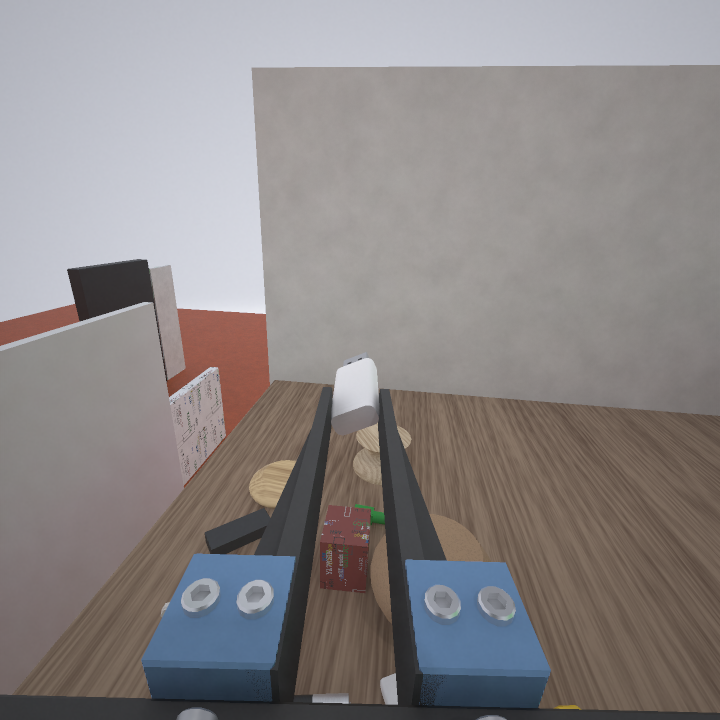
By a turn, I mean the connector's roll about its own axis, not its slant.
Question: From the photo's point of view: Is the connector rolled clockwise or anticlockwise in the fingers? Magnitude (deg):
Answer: Anticlockwise, 25 degrees
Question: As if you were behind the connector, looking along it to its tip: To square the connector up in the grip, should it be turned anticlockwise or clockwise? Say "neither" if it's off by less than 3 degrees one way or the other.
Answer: Clockwise
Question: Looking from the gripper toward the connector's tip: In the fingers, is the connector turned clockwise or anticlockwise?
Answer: Anticlockwise
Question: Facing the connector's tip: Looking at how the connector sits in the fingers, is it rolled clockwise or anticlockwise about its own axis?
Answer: Clockwise
